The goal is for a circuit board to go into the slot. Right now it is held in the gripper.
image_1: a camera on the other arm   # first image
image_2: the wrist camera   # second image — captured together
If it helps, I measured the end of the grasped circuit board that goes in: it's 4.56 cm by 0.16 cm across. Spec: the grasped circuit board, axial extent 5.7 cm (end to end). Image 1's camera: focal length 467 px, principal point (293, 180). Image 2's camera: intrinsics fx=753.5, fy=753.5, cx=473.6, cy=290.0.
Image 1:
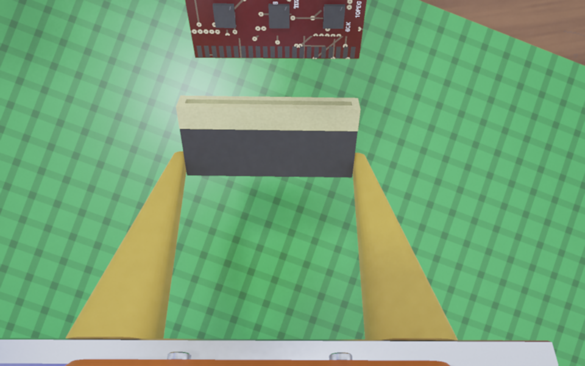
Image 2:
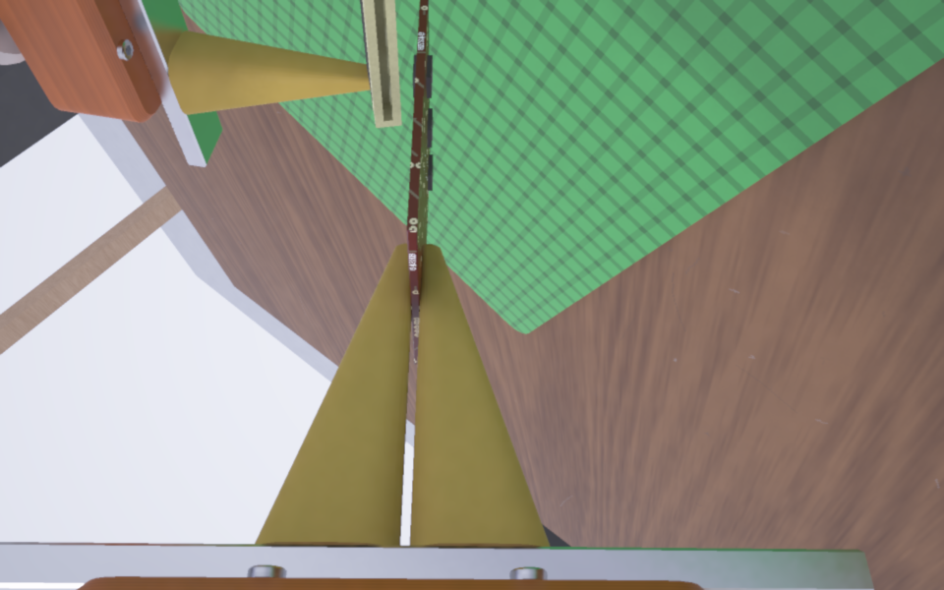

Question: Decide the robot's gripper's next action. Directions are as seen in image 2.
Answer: Tilt the circuit board's back end 10° right, pivoting on its leading end. Shift the circuit board 8 mm left and 3 mm closer to the camera. Then guide it straight in.

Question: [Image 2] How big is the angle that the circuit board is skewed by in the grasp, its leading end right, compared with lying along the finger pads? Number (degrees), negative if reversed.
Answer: 0
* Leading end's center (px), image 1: (277, 57)
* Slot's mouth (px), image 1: (268, 102)
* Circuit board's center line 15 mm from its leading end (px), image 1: (276, 6)
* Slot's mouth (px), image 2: (382, 45)
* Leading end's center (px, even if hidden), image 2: (425, 81)
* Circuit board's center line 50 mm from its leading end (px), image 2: (416, 274)
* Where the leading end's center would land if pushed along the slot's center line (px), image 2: (419, 50)
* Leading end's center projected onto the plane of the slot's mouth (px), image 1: (277, 88)
